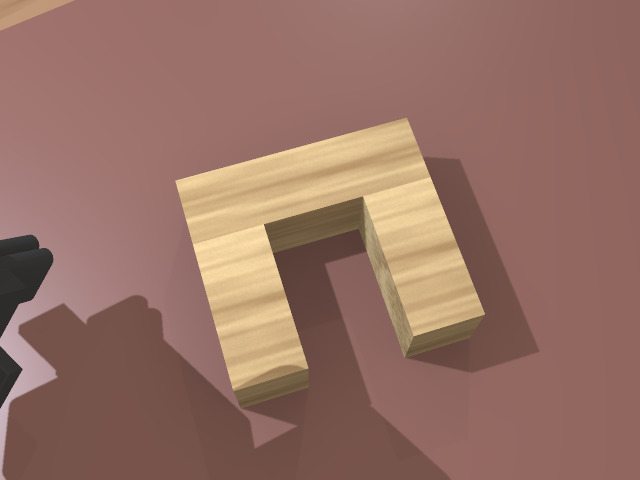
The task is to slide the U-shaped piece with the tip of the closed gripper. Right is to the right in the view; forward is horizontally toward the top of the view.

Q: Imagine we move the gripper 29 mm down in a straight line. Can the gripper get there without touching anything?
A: Yes
